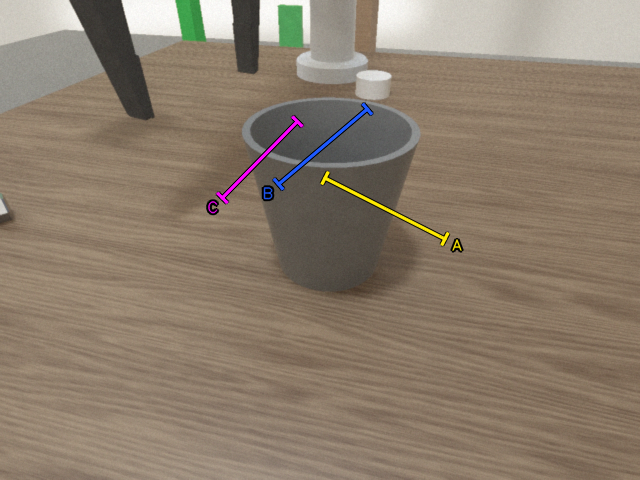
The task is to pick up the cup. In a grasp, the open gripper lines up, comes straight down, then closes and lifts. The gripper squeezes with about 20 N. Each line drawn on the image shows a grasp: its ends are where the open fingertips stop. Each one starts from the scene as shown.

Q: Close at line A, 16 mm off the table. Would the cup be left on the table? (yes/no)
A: yes

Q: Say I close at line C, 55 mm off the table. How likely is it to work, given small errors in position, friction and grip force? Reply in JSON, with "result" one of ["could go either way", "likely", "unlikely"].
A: {"result": "unlikely"}
